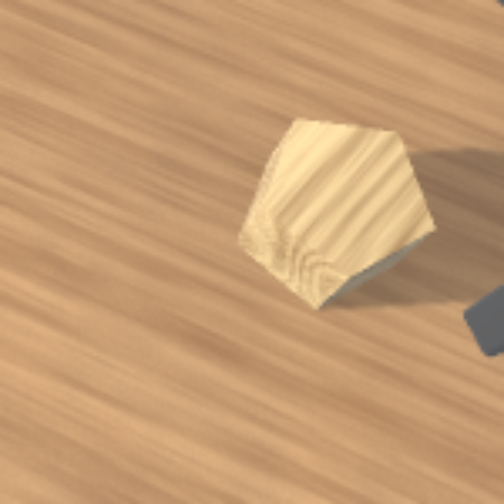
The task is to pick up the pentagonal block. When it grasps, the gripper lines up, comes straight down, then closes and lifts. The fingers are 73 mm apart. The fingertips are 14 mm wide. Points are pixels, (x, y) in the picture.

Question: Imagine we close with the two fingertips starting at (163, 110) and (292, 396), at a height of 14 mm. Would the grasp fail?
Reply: Yes
